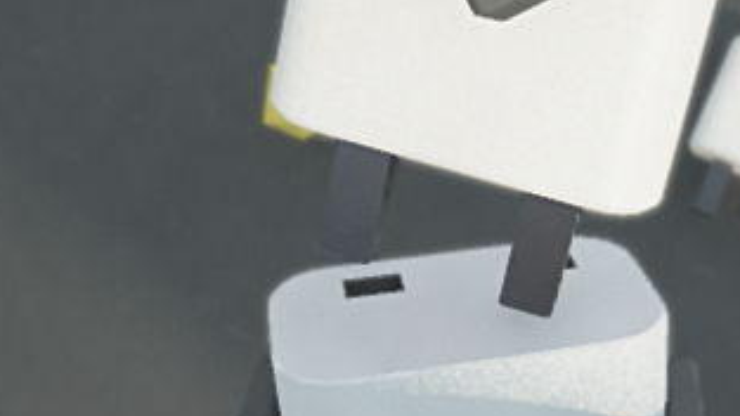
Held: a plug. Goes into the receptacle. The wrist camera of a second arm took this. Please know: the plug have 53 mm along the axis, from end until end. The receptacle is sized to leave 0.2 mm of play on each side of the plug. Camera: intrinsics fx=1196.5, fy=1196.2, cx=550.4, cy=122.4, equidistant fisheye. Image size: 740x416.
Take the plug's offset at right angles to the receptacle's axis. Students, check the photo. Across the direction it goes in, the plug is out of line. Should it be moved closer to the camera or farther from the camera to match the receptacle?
Farther
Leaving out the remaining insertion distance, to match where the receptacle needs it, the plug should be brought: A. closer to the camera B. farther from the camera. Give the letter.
B
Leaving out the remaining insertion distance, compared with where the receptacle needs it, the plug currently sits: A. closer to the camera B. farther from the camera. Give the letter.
A
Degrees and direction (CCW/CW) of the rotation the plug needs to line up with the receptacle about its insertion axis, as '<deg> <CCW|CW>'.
23.4 CCW
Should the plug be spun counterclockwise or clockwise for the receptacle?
Counterclockwise
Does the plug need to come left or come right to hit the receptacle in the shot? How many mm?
Right, 3.0 mm
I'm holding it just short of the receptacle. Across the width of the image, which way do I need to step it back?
To the right.
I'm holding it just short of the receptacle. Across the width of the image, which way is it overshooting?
To the left.
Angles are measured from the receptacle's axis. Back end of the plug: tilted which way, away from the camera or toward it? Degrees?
Away from the camera, 2.0°
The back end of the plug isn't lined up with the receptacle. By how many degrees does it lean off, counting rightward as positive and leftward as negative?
+15.4°
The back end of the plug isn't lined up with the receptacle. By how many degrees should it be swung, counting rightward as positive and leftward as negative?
-15.4°
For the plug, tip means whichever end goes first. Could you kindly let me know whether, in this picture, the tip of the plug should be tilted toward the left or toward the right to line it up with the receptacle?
The tip should be tilted toward the right.
